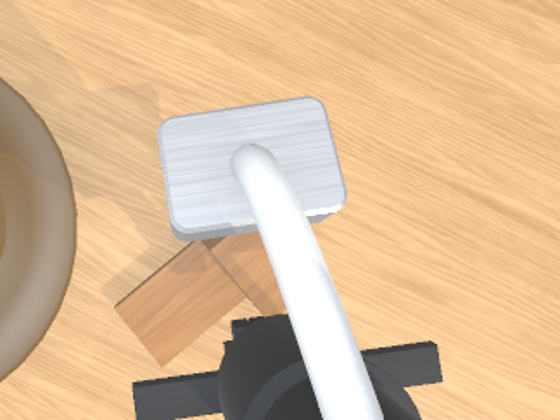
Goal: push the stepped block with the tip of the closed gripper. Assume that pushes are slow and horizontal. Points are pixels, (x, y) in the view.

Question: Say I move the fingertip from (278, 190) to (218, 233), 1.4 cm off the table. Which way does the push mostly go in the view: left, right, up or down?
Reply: left

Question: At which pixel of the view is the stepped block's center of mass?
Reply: (233, 266)

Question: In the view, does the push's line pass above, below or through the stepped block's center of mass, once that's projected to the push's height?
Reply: Above it

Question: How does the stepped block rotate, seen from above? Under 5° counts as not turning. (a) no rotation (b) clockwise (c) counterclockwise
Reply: c
